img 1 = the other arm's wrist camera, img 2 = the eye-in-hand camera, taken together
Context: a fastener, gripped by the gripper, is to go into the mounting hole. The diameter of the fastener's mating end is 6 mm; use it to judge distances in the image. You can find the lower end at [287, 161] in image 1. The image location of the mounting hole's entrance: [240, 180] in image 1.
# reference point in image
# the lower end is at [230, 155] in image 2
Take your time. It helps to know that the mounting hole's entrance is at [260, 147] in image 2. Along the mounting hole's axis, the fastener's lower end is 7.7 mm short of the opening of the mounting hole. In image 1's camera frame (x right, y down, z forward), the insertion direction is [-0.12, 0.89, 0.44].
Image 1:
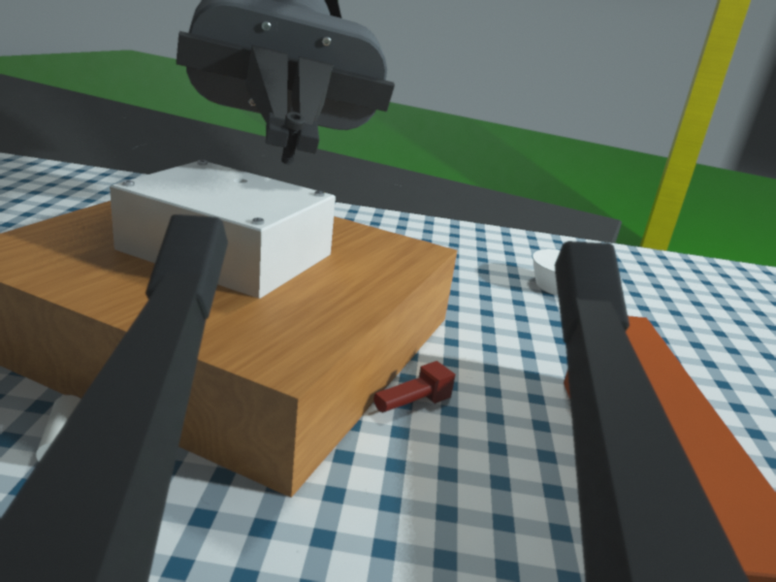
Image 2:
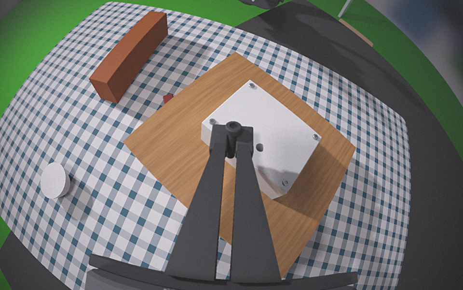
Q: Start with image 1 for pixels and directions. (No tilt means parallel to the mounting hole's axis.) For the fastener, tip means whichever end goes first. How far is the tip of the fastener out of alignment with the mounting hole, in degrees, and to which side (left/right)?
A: 6 degrees, left

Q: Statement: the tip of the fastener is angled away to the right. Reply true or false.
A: false

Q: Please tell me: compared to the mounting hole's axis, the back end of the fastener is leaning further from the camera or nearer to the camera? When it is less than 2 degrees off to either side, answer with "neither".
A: nearer

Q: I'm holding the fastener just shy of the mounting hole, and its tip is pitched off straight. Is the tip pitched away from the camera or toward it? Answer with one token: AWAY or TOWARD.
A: AWAY

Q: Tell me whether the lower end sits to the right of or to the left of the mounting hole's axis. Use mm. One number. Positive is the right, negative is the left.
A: 21.8

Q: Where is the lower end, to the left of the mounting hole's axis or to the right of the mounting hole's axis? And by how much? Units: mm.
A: right, 21.8 mm

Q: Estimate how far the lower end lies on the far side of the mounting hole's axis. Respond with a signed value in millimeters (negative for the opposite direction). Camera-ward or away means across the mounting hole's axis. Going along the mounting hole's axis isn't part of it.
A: 12.1

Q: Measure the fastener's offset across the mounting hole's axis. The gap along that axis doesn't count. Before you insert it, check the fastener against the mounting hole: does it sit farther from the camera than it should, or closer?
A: Farther
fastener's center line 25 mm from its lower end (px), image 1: [295, 117]
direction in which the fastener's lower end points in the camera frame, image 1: [-0.27, 0.67, 0.69]
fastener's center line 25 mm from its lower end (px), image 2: [233, 126]
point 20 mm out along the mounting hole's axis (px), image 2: [269, 135]
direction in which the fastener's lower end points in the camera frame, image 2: [-0.08, 0.68, 0.73]
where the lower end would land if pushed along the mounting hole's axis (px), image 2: [228, 159]
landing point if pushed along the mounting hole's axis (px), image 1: [286, 176]
